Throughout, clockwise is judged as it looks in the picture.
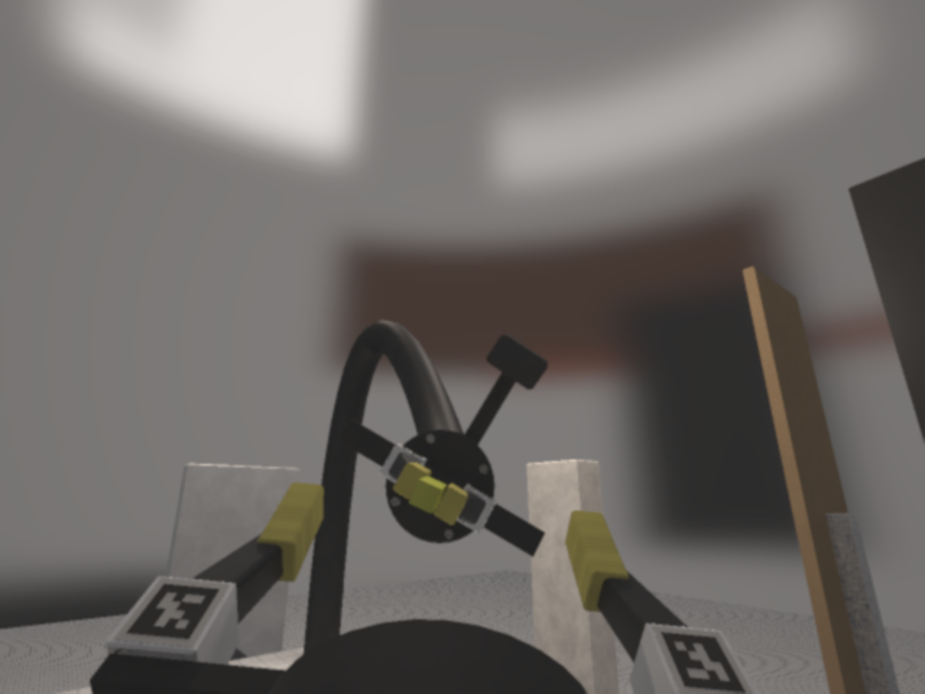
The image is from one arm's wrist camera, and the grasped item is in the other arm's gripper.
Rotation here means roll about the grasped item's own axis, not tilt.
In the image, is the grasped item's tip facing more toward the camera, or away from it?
Toward

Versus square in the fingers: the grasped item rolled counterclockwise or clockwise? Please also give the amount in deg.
Counterclockwise, 6°
